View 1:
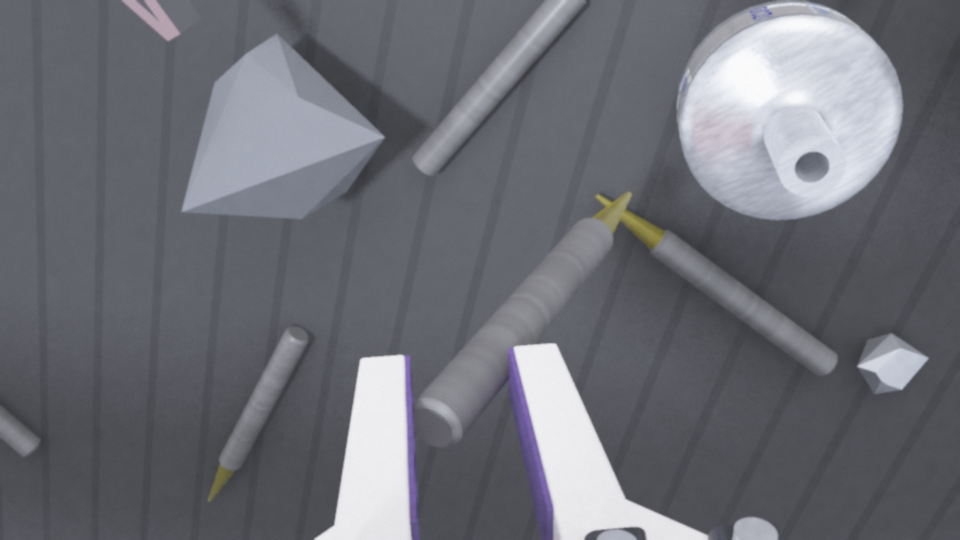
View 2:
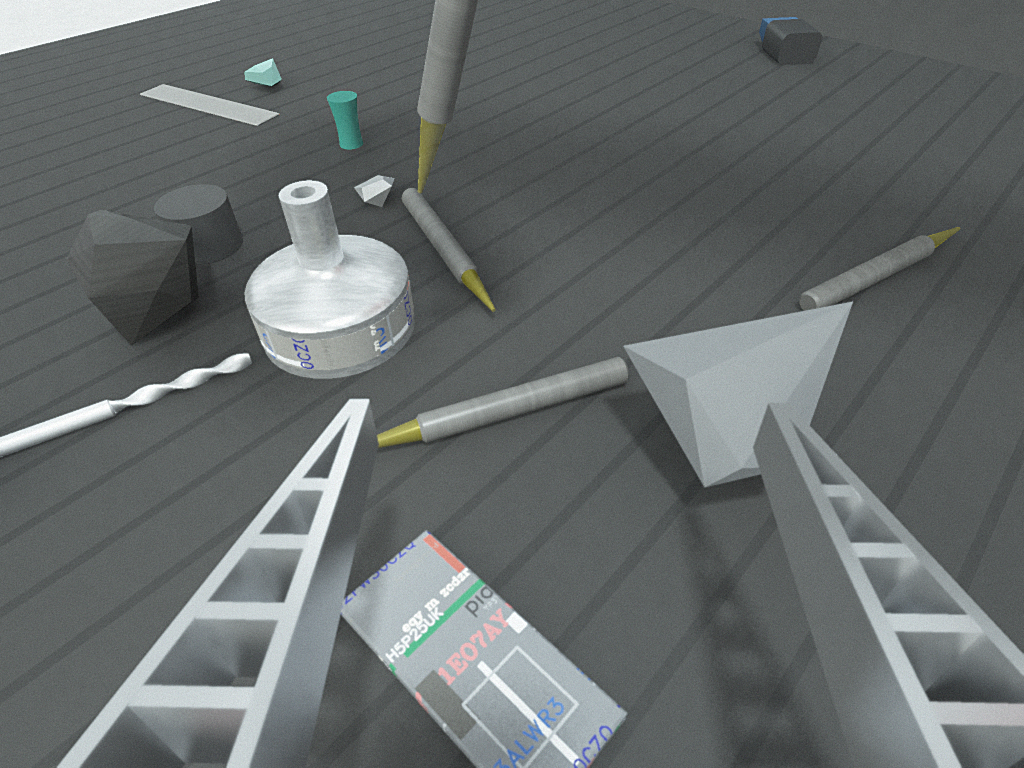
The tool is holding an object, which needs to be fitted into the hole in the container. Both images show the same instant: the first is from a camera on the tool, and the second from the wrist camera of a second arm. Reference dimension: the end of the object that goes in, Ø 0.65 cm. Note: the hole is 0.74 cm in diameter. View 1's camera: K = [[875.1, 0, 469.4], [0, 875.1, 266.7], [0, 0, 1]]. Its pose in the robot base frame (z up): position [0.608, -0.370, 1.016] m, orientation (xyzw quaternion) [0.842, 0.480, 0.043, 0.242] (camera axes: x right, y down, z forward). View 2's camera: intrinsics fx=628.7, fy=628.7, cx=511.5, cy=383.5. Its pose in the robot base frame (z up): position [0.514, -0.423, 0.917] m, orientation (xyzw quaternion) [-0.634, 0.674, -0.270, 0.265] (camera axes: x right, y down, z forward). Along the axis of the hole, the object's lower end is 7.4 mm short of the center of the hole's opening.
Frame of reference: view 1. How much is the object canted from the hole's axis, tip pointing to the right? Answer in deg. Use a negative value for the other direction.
17.5
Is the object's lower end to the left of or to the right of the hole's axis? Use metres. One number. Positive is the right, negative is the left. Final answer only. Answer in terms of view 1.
-0.039
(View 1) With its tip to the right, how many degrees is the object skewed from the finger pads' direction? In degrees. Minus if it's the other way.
32.0
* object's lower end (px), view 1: [628, 194]
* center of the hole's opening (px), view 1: [812, 167]
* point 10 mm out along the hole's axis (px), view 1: [820, 183]
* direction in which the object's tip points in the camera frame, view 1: [0.45, -0.44, 0.78]
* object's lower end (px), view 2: [420, 191]
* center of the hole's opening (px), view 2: [303, 192]
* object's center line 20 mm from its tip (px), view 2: [432, 126]
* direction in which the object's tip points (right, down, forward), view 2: [-0.27, 0.58, 0.77]
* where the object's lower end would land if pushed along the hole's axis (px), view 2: [423, 215]
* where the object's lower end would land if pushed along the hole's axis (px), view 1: [628, 182]
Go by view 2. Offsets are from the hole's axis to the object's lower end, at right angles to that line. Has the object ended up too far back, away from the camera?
No
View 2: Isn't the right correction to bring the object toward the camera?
No
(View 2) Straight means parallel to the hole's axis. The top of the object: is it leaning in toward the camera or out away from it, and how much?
In toward the camera, 11.4 degrees
